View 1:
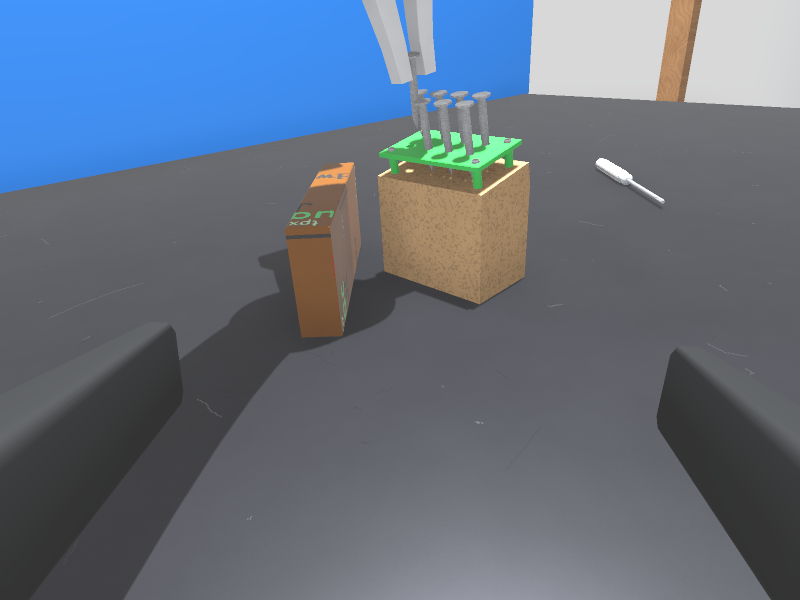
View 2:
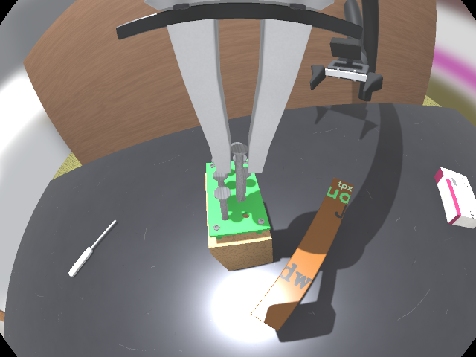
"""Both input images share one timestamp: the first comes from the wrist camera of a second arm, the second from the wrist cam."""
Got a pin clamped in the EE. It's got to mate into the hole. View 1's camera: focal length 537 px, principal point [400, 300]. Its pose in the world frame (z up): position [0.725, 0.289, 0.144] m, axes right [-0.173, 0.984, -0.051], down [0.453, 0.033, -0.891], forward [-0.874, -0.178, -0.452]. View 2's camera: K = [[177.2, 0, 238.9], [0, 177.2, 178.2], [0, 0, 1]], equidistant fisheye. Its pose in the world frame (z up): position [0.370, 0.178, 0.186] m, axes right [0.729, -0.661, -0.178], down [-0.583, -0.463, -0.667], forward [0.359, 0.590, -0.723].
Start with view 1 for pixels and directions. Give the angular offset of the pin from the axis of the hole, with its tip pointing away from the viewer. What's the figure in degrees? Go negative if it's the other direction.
6
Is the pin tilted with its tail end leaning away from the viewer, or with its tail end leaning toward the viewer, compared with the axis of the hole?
Toward
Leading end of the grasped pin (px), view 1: [417, 128]
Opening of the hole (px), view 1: [410, 145]
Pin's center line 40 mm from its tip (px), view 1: [411, 56]
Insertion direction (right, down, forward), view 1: [0.18, 0.81, 0.56]
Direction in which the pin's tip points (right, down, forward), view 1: [0.10, 0.76, 0.64]
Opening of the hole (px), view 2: [246, 215]
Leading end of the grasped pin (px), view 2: [239, 203]
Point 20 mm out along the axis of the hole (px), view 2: [247, 197]
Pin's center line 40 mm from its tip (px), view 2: [239, 150]
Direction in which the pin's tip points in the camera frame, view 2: [0.00, 0.78, 0.63]
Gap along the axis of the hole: 9.6 mm
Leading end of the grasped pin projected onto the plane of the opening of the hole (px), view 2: [239, 211]
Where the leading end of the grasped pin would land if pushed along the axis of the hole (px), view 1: [419, 144]
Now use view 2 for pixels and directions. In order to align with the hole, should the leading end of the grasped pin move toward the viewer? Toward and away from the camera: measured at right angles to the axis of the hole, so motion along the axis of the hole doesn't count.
Yes
